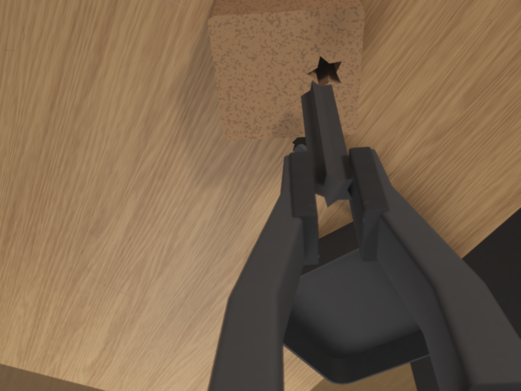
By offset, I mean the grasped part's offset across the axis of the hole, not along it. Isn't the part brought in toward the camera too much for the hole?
No

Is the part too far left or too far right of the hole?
left

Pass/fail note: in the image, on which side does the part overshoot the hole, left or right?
Left
